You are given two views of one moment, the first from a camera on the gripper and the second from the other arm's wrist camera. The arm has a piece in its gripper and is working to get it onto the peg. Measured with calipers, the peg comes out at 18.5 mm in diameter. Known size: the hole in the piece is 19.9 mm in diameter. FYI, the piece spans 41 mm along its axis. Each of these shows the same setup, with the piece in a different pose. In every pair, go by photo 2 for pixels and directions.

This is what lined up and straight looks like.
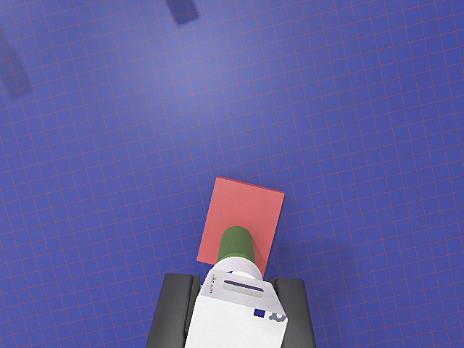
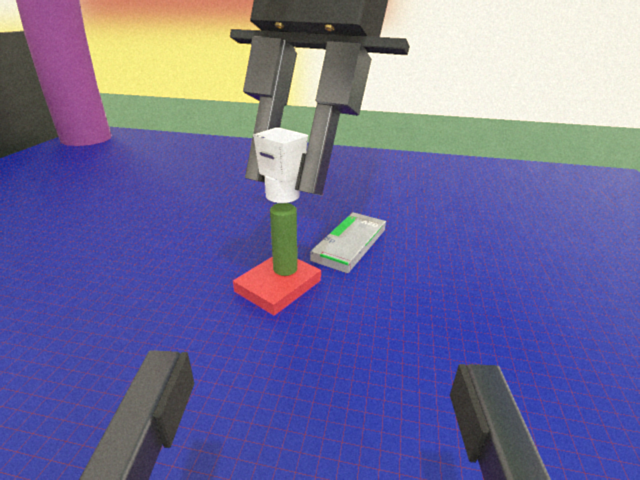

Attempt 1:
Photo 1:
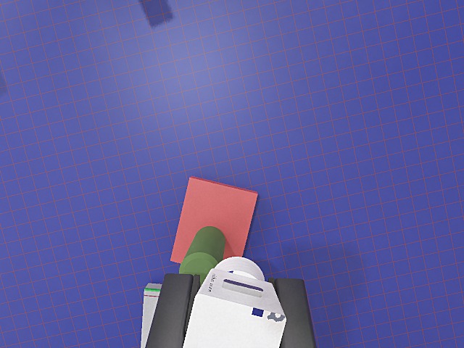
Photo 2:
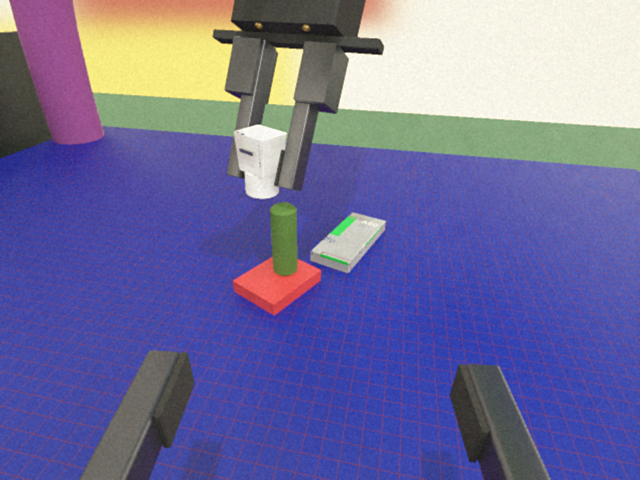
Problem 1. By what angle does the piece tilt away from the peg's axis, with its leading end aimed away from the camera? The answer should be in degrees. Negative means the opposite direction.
1
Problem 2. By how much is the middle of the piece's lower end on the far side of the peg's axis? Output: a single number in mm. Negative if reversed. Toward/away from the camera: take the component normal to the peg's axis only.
9
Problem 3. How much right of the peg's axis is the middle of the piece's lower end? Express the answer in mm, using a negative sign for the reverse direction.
-14
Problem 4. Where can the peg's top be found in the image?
(283, 206)
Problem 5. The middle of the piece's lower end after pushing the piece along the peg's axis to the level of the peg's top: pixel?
(263, 201)
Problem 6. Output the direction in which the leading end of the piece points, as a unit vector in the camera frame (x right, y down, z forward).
[-0.05, 0.85, 0.53]

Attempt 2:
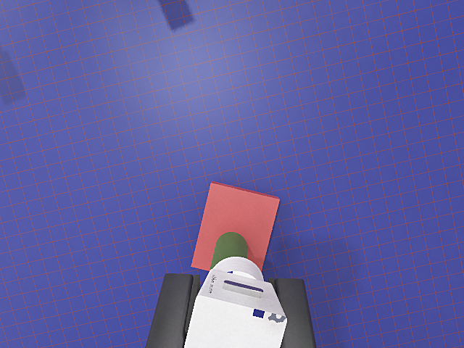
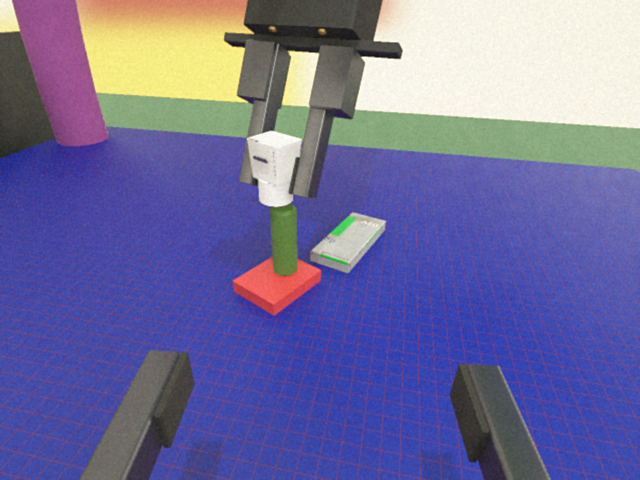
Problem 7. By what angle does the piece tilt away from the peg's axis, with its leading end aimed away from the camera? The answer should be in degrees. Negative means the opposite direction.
0
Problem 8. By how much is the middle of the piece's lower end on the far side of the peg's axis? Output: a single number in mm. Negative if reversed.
-1
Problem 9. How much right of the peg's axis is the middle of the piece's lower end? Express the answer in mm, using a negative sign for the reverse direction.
-4
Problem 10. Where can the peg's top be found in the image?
(283, 206)
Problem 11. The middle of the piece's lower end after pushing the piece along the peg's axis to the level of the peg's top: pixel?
(276, 207)
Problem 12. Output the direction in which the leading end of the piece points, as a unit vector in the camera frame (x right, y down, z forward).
[-0.03, 0.85, 0.52]

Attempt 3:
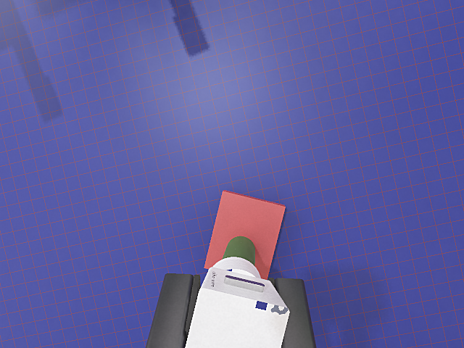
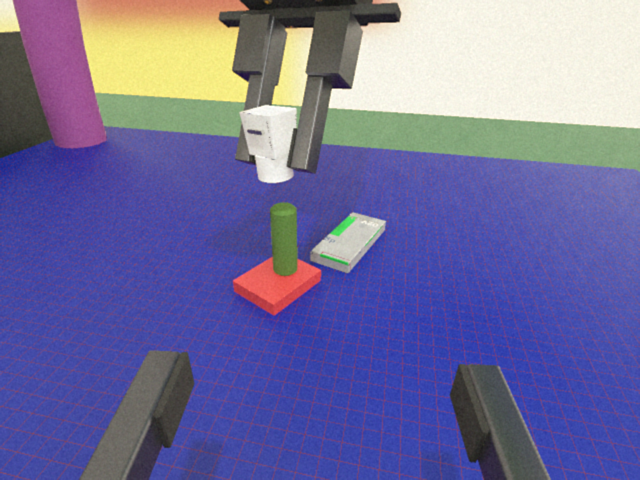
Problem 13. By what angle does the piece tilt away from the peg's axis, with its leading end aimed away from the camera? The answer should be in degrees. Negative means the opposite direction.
-3
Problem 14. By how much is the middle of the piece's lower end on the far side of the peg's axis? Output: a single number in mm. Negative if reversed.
-5
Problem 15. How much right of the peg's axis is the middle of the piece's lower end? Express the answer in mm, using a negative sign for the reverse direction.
-4
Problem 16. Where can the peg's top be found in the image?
(283, 206)
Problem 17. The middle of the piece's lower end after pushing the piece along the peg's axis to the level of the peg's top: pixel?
(277, 210)
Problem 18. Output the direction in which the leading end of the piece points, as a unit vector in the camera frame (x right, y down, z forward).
[0.06, 0.87, 0.49]

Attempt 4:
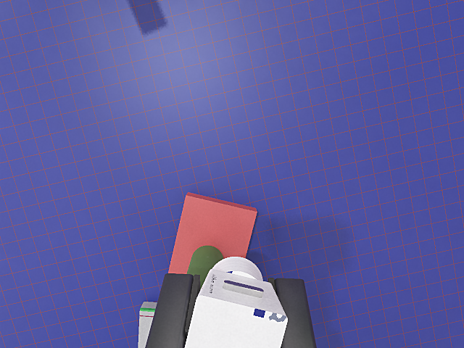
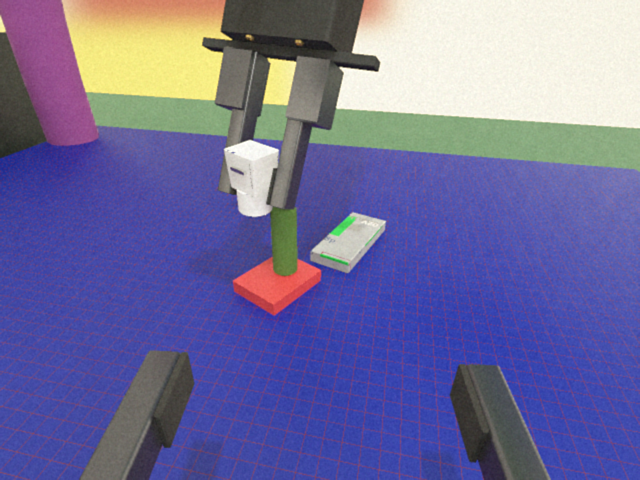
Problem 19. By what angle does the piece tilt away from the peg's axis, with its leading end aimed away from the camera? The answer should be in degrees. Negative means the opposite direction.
3
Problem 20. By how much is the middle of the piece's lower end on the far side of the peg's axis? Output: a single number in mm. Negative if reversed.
-1
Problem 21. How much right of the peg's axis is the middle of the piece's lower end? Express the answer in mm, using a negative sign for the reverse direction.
-19
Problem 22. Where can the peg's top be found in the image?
(283, 206)
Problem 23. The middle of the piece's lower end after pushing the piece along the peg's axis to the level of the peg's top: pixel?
(255, 209)
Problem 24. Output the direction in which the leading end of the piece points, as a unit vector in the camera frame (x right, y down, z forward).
[-0.03, 0.83, 0.56]

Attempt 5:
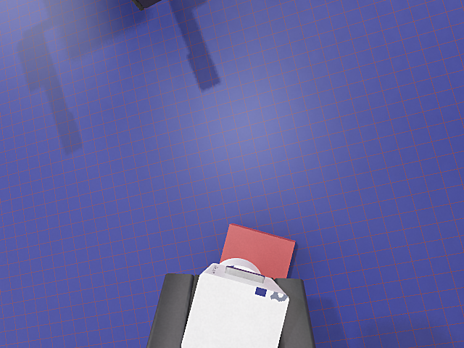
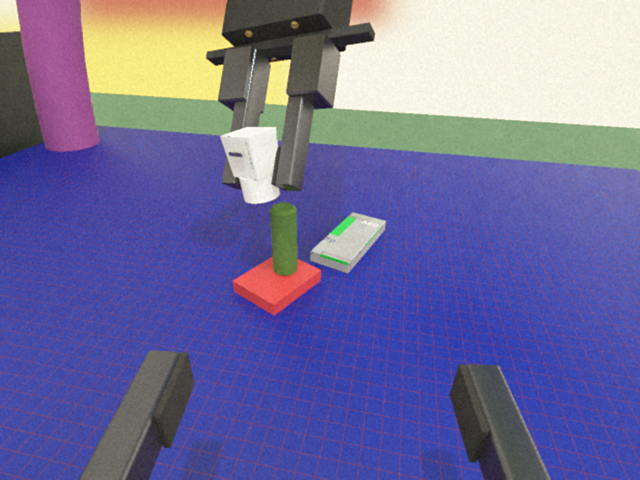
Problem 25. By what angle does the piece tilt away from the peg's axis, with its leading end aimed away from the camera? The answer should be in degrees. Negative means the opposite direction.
-6
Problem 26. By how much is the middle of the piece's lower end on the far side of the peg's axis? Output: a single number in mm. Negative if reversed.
-12
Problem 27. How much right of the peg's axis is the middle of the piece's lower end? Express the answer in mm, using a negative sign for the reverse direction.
-13
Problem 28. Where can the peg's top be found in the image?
(283, 206)
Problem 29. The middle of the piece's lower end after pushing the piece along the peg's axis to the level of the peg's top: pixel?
(263, 215)
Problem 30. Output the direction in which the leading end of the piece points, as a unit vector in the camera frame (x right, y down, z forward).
[0.14, 0.88, 0.45]
